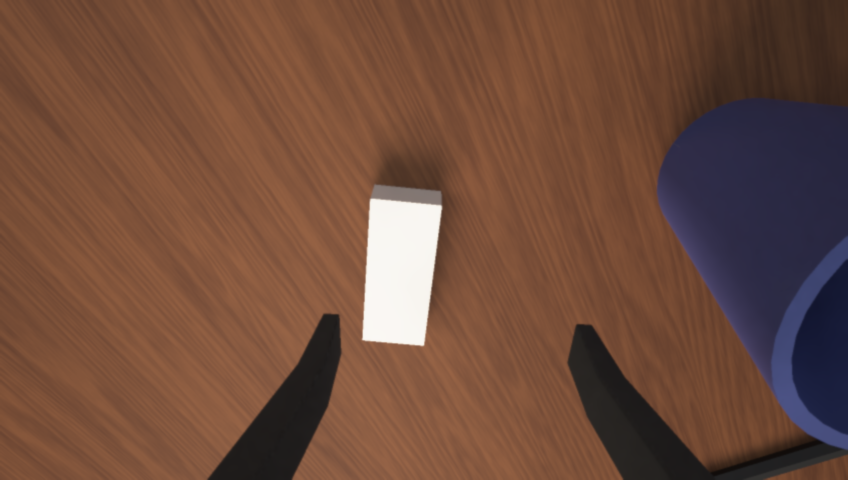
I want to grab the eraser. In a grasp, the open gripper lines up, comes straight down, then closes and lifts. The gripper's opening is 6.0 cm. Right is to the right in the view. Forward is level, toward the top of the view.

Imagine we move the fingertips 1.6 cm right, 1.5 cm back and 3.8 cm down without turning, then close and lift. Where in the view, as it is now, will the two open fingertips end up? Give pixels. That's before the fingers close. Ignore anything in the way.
[408, 299] and [582, 307]

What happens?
A finger hits the eraser on the way in.
